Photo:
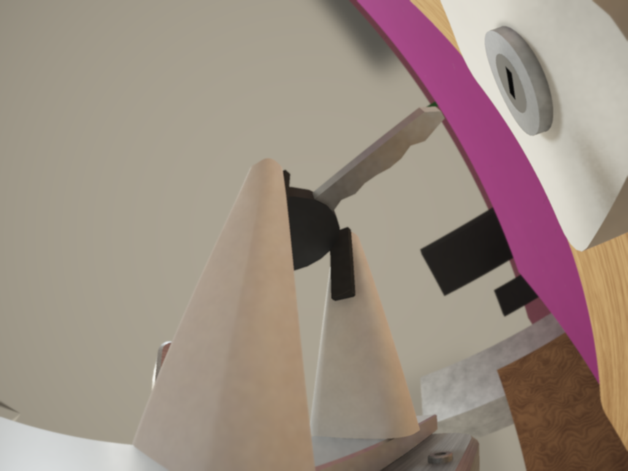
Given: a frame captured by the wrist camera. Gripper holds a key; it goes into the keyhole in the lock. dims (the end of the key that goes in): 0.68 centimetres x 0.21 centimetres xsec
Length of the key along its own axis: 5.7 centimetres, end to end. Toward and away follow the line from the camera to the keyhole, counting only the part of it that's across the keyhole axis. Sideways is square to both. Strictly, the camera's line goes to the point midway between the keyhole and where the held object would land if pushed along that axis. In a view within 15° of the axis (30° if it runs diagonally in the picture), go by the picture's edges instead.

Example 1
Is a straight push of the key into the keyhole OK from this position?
Not yet. Tilt the key's rear end 14° toward the top of the picture and 8° to the far side, pivoting on its tip. Turn it 3° clockwise, as seen from its rear end. Then guide it straight in.
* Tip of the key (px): [440, 112]
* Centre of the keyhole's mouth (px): [510, 83]
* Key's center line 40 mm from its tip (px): [295, 225]
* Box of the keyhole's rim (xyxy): [505, 65, 515, 100]
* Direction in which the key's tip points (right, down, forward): [0.73, -0.55, -0.40]
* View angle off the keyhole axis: 72°
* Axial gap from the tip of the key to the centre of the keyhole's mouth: 16.8 mm
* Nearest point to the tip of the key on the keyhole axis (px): [439, 110]
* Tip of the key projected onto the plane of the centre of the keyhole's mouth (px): [512, 85]
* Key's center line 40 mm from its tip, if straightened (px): [281, 184]
